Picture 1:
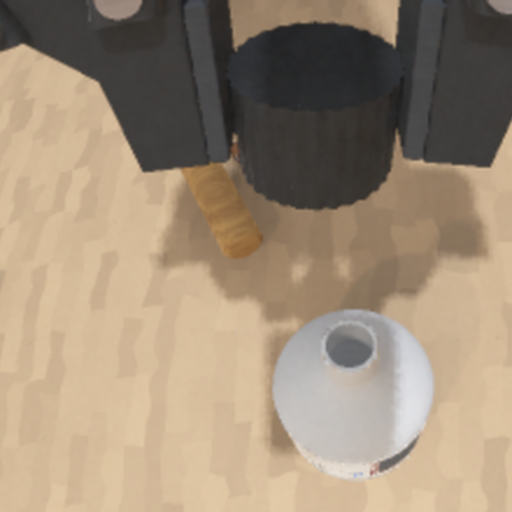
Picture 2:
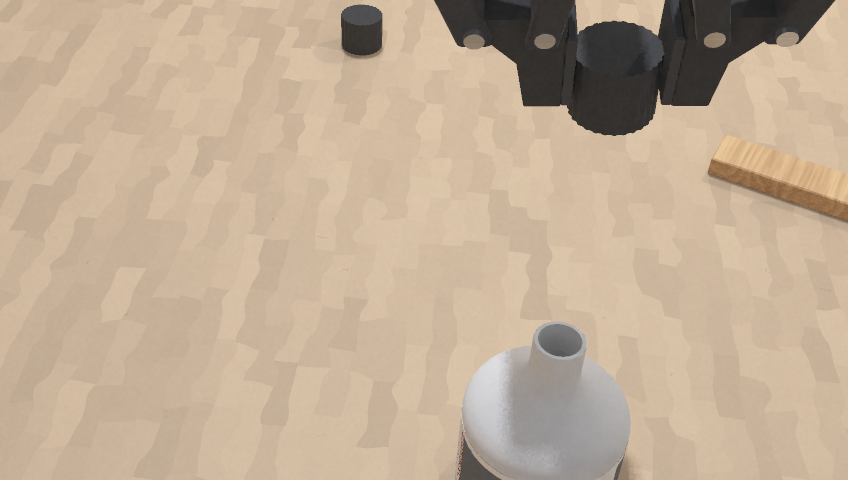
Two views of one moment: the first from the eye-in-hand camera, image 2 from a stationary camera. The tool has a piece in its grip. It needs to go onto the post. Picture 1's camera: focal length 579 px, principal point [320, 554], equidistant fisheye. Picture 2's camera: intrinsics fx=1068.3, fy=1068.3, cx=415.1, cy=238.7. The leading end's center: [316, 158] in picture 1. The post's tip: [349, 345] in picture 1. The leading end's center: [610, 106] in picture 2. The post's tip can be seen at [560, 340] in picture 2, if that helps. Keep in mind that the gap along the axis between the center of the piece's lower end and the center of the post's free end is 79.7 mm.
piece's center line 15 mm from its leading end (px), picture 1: [315, 76]
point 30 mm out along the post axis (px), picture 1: [345, 294]
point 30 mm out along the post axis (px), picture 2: [574, 264]
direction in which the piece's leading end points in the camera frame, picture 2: [0.04, 0.68, 0.73]
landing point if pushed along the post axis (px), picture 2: [566, 333]
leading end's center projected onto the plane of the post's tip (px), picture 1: [343, 354]

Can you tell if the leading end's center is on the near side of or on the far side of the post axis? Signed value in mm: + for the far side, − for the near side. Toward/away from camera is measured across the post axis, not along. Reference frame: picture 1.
-2.5

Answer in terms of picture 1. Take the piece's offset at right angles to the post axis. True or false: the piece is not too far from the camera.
True

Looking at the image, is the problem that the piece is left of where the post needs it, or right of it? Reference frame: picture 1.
It's left of it.

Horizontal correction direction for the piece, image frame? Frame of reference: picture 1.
right

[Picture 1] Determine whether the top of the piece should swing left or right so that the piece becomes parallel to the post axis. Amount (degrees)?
left, 5°

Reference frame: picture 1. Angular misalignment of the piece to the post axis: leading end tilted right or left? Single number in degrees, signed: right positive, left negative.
-5

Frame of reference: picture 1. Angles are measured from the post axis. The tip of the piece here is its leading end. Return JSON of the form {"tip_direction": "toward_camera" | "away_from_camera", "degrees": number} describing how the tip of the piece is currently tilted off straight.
{"tip_direction": "toward_camera", "degrees": 5}

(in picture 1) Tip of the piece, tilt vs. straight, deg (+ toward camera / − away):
5°

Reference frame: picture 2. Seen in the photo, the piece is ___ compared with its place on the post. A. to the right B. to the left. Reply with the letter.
A

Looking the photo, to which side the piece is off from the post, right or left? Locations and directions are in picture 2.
Right
